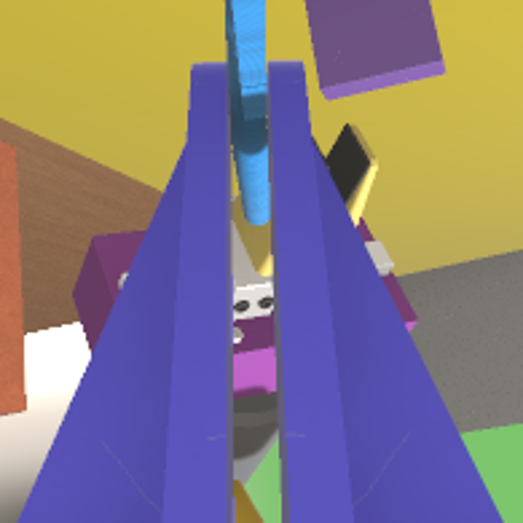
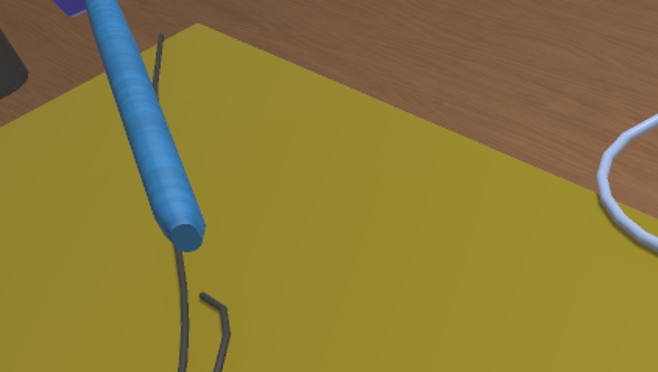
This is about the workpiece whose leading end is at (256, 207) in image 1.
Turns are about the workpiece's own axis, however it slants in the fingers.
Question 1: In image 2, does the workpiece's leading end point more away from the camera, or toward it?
Toward

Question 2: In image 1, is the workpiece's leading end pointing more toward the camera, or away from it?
Away

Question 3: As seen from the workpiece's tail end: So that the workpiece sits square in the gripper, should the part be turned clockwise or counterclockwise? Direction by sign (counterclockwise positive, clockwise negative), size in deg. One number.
-8
